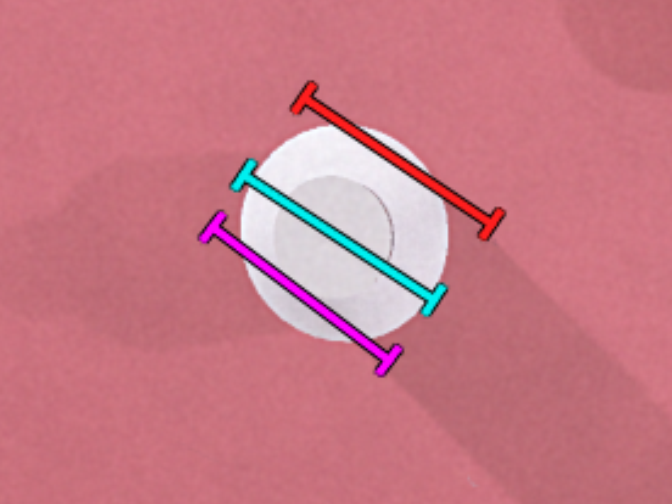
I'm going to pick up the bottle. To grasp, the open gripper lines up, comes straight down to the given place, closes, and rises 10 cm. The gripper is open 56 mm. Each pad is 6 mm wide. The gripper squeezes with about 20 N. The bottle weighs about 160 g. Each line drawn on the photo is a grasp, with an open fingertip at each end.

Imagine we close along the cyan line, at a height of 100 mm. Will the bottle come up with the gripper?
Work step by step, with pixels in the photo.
Open fingertips: [243, 175] and [434, 299]
Way in: clear.
The fingers overlap it by 18 mm from their tips.
Width at the pads: 27 mm
Once gripped, the pads press on it head-on.
Weight: about 160 g
Center of mass: [353, 234], 0 mm horizontally from the middle of where it's gripped
The pads can hold that.
Answer: Yes
